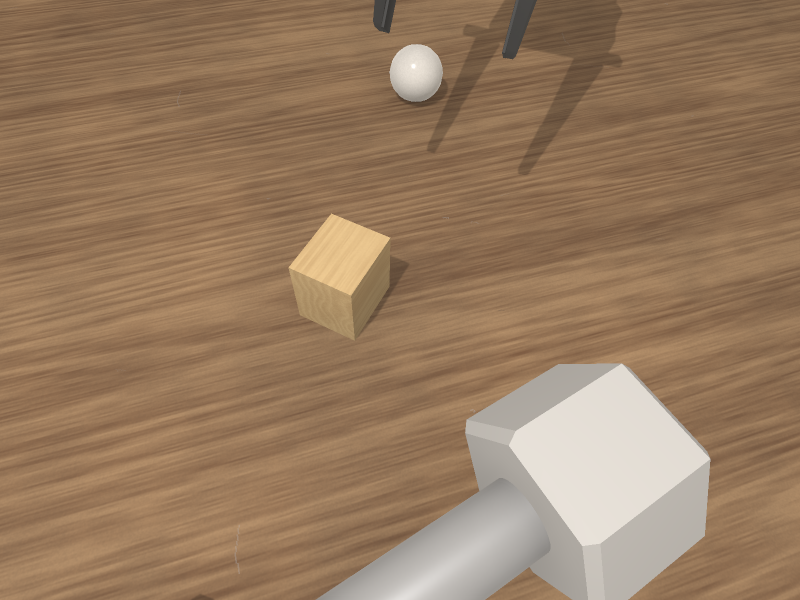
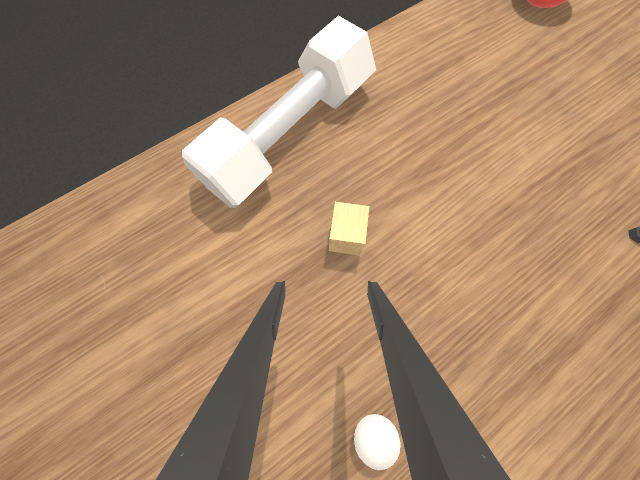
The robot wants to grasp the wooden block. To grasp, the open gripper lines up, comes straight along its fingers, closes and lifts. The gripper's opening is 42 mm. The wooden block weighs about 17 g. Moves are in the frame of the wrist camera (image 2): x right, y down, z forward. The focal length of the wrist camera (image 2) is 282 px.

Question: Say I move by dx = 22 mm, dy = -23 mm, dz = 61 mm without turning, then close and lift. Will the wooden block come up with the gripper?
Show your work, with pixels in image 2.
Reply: Open fingertips: (325, 241) and (383, 241)
Their height above the table: 38 mm
Way in: clear.
Between the pads: nothing. They close 4 mm short of it.
Answer: No.
